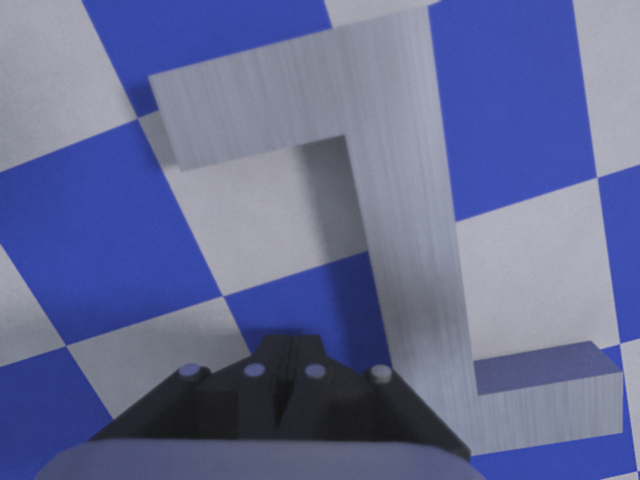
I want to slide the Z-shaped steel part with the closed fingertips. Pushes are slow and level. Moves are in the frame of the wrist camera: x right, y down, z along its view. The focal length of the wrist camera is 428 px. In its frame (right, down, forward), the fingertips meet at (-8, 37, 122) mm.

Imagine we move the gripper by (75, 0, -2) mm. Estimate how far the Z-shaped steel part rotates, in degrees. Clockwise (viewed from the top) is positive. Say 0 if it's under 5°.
-42
